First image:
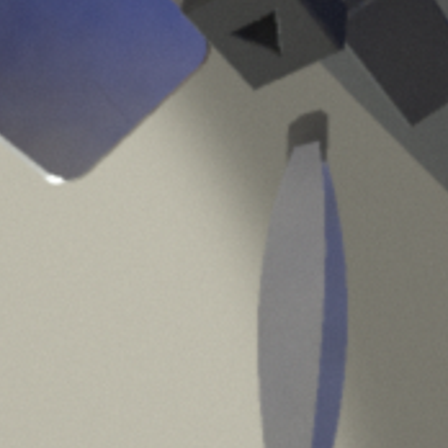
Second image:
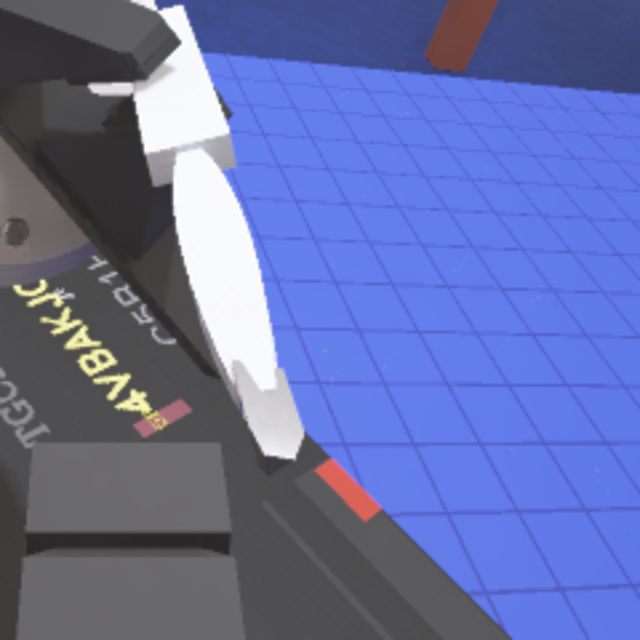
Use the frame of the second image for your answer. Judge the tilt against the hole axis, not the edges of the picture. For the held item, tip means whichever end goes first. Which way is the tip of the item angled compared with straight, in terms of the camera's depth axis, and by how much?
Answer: Toward the camera, 4.7°

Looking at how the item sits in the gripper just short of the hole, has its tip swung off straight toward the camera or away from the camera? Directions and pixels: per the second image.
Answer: Its tip has swung 4.7° toward the camera.

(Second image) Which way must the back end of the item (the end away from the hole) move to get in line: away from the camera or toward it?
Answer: Toward it

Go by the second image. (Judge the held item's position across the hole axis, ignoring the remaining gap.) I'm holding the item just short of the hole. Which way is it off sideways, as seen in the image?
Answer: Right.

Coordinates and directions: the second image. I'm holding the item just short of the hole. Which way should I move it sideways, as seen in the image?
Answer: Left.

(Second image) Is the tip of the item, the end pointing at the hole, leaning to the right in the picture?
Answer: Yes

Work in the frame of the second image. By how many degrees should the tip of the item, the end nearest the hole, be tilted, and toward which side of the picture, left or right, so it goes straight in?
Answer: 3.6° to the left
